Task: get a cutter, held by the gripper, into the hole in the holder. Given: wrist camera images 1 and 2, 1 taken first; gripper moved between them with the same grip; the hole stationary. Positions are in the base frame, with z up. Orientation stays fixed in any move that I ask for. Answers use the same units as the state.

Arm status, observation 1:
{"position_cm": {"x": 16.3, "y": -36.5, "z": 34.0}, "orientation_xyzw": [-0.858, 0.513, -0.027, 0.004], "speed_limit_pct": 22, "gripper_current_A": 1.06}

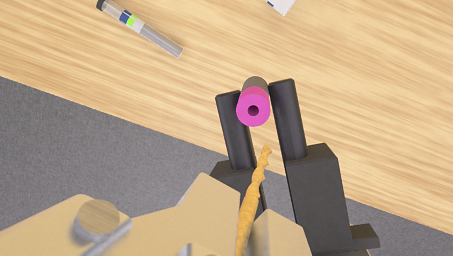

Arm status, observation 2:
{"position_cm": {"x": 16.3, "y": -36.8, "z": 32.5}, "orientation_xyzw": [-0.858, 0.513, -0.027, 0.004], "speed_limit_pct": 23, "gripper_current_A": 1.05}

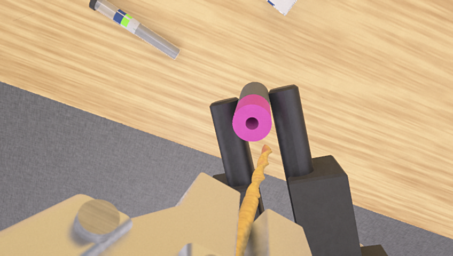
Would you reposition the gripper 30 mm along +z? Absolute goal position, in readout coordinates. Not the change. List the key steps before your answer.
Now at {"x": 16.3, "y": -36.8, "z": 32.5}
Move by {"x": 0.0, "y": 0.0, "z": 3.0}
x: 16.3 + 0.0 = 16.3
y: -36.8 + 0.0 = -36.8
z: 32.5 + 3.0 = 35.5
Final answer: {"x": 16.3, "y": -36.8, "z": 35.5}
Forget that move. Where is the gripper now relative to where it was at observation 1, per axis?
{"x": 0.0, "y": -0.3, "z": -1.5}
